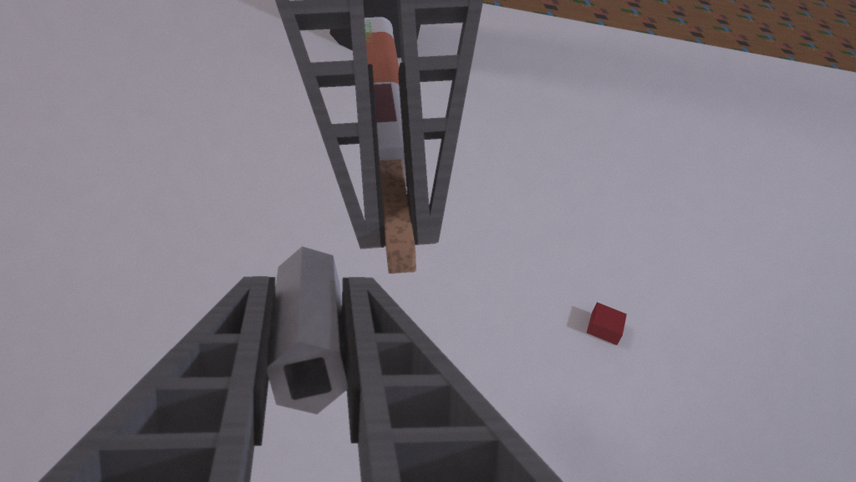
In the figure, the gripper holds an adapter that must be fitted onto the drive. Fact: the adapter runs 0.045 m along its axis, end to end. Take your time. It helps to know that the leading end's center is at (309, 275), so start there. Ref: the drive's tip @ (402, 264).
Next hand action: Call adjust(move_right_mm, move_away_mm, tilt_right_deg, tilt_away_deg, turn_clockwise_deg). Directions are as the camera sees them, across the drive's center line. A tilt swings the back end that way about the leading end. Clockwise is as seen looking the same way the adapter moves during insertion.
adjust(20.5, 0.4, -2, 18, 7)
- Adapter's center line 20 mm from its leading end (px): (308, 314)
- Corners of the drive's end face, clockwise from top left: (390, 256), (413, 254), (414, 272), (390, 274)
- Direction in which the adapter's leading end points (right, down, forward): [-0.14, -0.34, 0.93]
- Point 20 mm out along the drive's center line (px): (410, 327)
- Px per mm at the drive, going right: 4.5
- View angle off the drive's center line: 40.2°
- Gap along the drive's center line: 2 mm
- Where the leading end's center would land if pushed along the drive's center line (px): (309, 268)
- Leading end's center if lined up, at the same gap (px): (403, 270)
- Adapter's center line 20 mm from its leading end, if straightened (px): (308, 341)
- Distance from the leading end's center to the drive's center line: 21 mm
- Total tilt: 18.4°
